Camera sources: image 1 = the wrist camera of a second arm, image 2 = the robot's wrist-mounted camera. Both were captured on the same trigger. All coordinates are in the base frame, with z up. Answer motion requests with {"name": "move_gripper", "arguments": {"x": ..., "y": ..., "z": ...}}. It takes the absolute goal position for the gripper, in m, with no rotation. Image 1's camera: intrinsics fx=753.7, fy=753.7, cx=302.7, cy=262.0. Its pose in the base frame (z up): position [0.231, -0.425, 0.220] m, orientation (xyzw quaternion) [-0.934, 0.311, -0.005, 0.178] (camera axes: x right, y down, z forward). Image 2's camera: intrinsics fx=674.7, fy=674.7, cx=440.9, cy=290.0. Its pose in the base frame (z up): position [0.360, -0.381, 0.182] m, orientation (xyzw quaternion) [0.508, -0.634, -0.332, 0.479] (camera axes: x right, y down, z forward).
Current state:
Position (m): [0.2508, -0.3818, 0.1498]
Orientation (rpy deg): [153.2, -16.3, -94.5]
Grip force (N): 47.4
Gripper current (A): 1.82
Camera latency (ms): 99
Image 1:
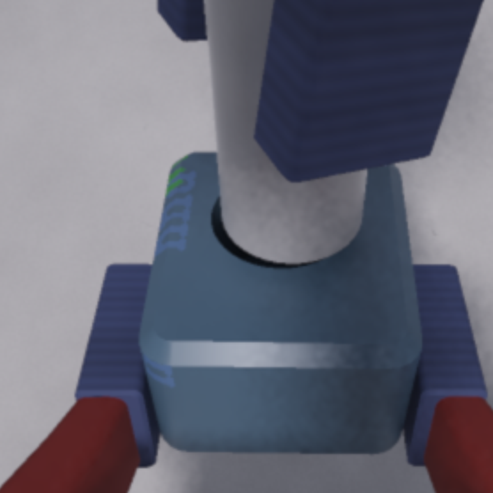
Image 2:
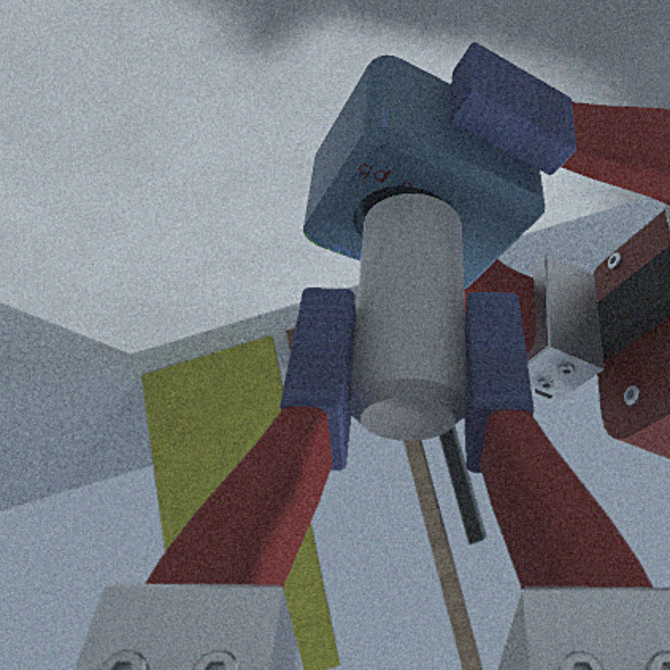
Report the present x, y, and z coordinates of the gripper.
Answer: [0.2508, -0.3818, 0.1498]

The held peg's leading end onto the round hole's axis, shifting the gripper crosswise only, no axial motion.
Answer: {"name": "move_gripper", "arguments": {"x": 0.2504, "y": -0.3800, "z": 0.1495}}
